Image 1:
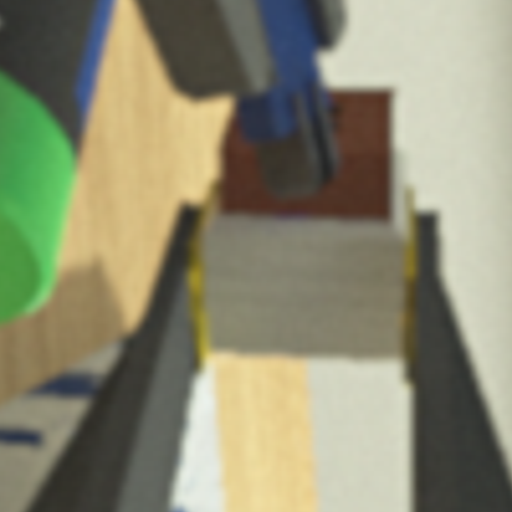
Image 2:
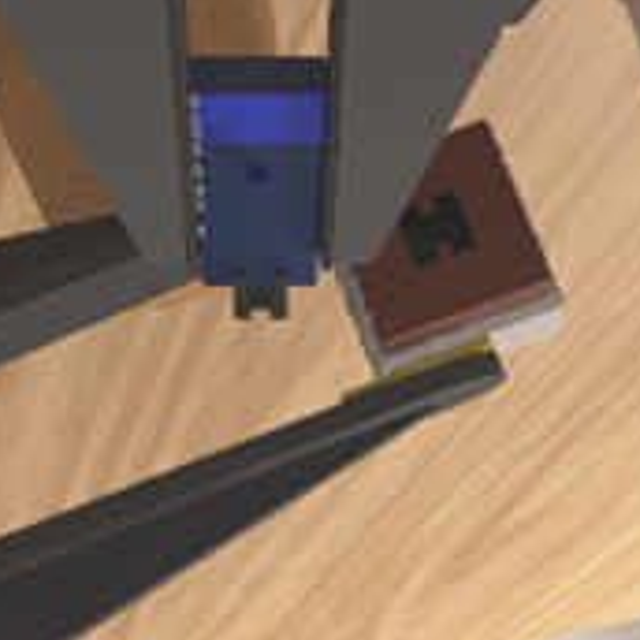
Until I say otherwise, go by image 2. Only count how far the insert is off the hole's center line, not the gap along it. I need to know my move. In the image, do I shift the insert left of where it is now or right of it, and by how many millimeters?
Right of it, 17.5 mm

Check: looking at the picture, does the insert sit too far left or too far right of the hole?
Too far left

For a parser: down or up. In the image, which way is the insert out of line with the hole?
down

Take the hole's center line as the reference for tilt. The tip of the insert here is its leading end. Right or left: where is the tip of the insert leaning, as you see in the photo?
left

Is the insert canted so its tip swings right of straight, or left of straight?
Left

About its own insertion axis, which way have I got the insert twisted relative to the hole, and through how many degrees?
Clockwise, through 19 degrees.

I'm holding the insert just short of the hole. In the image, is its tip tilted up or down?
Down

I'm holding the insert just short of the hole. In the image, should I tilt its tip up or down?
Up
